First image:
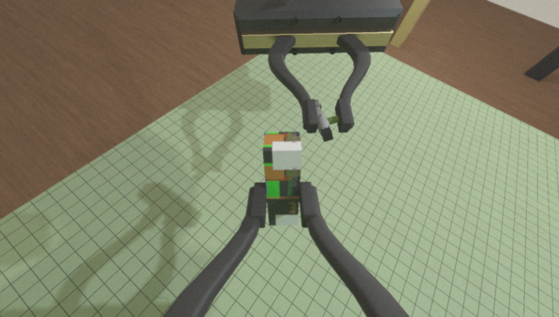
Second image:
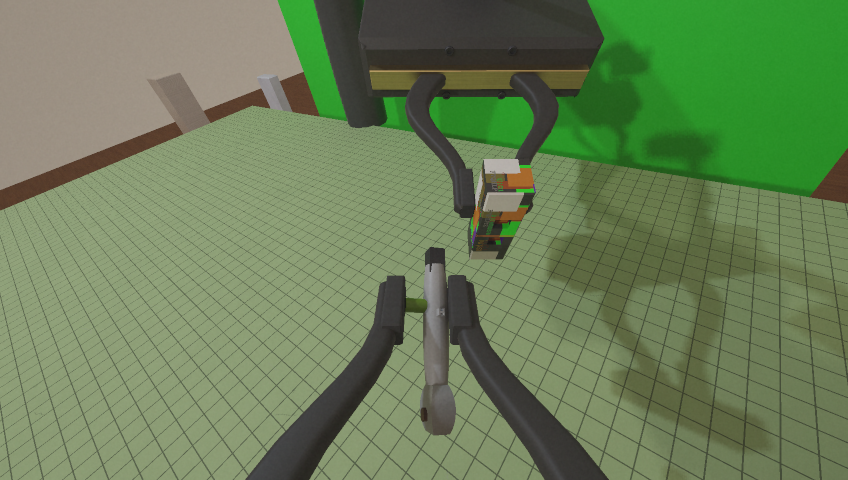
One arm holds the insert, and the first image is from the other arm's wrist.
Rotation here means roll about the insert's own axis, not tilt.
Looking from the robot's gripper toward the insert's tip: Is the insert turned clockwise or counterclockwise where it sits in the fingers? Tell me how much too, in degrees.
Clockwise, 17°
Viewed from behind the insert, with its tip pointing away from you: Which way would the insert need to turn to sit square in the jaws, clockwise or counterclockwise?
Counterclockwise
